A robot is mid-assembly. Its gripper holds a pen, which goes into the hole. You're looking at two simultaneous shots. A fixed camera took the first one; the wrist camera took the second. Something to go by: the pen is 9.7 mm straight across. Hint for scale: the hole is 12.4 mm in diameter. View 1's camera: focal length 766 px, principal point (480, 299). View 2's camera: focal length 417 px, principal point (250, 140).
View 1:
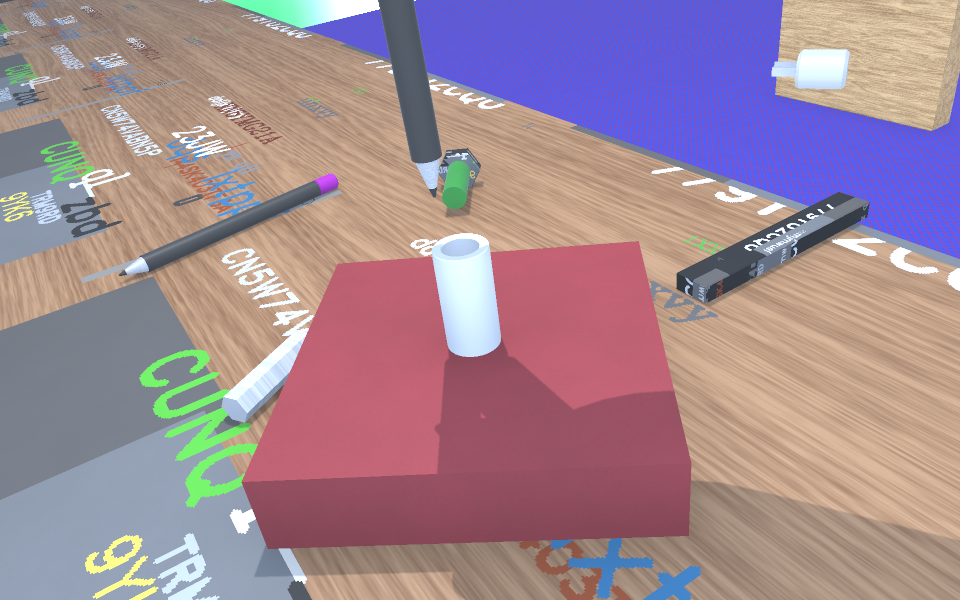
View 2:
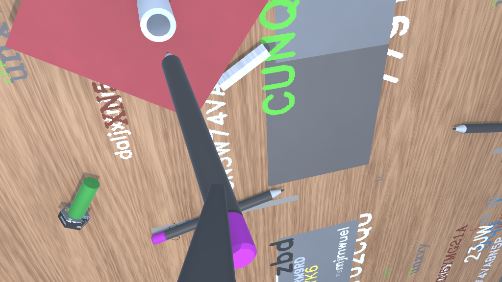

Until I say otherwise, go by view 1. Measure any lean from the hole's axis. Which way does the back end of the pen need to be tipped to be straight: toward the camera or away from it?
The back end needs to be tipped away from the camera.
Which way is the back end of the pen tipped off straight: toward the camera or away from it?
The back end is tipped toward the camera.
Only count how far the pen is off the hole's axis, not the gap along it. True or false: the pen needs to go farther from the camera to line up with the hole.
False
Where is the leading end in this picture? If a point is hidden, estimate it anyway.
(434, 196)
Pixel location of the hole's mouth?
(460, 246)
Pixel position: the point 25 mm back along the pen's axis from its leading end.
(419, 122)
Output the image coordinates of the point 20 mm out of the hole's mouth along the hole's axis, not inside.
(451, 189)
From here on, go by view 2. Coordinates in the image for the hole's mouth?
(158, 25)
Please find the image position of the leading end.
(167, 52)
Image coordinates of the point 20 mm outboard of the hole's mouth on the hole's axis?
(162, 40)
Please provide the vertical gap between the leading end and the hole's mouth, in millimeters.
15.1
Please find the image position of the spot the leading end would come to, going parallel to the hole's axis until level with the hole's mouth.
(164, 41)
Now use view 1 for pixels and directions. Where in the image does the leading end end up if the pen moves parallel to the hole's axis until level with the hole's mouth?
(441, 238)
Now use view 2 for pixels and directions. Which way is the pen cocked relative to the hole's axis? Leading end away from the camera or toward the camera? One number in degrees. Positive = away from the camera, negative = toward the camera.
1
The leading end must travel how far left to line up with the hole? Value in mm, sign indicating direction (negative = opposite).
1.1
